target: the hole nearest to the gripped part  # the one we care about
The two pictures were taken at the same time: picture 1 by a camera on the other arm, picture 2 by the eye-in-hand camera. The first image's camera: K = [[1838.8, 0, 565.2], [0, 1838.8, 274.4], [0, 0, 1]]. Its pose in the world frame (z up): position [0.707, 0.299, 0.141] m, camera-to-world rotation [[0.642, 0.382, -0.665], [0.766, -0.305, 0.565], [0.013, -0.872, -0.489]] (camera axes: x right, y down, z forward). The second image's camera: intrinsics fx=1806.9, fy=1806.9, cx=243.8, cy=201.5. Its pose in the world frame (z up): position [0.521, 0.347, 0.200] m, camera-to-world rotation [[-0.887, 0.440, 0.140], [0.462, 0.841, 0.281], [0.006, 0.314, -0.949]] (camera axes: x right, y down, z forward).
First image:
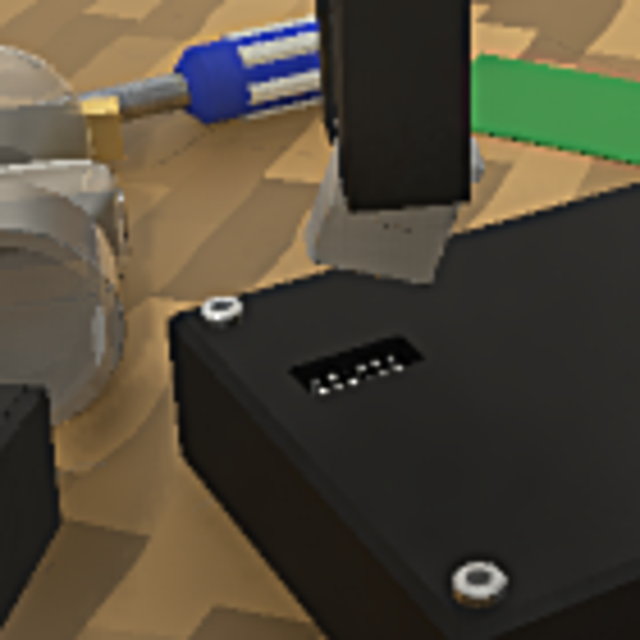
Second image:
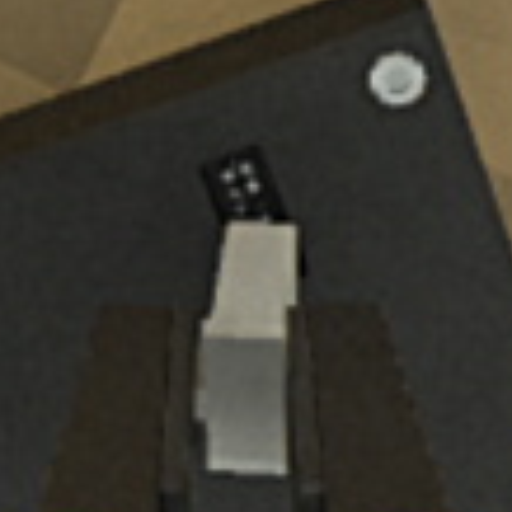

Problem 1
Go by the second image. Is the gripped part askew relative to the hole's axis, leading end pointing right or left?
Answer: Right

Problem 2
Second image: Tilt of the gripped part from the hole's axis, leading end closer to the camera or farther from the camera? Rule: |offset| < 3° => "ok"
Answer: Closer

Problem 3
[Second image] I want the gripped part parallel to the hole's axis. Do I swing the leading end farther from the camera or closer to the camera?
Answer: Farther

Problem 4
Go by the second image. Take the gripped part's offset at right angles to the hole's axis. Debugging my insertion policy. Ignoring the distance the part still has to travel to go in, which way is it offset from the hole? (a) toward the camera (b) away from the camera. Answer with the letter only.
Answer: b

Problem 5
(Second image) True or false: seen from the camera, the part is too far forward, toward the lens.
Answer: False

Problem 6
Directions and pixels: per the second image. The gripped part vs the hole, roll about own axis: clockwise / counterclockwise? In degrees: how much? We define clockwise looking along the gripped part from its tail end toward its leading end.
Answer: Clockwise, 20°

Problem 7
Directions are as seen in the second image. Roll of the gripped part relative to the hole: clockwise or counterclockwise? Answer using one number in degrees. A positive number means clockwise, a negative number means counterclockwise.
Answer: +20

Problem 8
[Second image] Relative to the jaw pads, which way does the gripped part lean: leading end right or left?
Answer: Right

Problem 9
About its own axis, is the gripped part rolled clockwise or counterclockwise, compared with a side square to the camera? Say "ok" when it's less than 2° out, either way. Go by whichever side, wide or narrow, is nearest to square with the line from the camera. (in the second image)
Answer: Counterclockwise
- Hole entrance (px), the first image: (357, 364)
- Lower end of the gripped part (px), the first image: (366, 259)
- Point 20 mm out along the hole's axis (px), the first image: (349, 217)
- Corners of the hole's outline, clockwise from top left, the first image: (286, 369), (400, 333), (427, 359), (311, 396)
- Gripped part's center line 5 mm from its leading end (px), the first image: (379, 225)
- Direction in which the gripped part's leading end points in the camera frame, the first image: [-0.35, 0.80, 0.49]
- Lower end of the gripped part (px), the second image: (263, 283)
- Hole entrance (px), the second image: (253, 219)
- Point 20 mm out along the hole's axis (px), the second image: (256, 289)
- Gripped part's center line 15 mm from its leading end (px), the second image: (247, 389)
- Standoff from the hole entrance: 13.8 mm
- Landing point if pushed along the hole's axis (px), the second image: (261, 235)
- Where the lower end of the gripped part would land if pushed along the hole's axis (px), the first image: (371, 359)

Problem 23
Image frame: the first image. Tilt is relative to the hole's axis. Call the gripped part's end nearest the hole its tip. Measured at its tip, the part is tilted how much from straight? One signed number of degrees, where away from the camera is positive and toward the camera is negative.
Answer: +5°

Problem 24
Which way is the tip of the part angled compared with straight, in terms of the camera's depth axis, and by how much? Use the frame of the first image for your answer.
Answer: Away from the camera, 5°
